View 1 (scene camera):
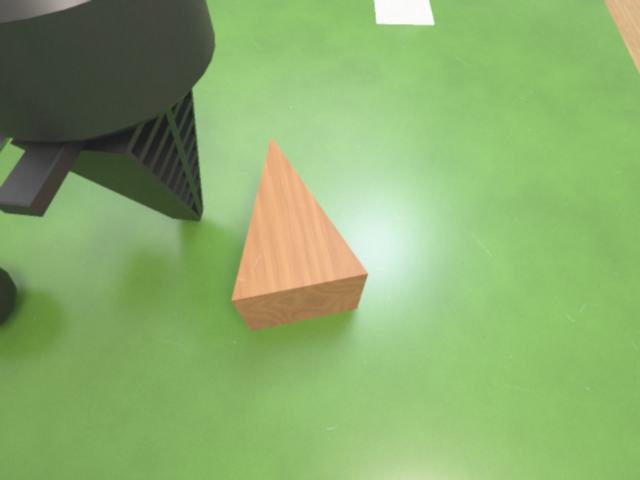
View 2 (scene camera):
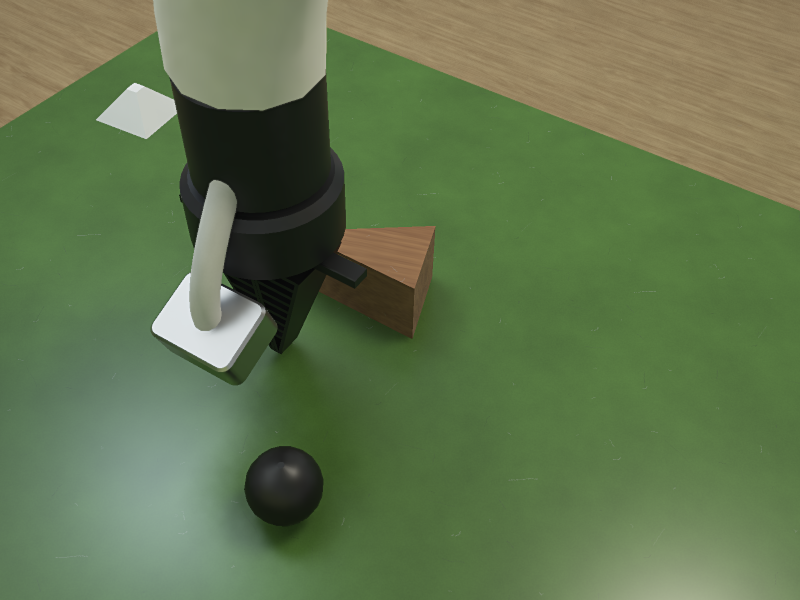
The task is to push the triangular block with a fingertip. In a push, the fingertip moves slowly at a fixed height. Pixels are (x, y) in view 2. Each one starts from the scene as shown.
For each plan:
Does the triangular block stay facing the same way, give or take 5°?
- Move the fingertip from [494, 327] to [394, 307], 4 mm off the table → No
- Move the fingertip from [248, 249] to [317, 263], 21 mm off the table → Yes
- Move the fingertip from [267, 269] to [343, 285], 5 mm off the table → Yes
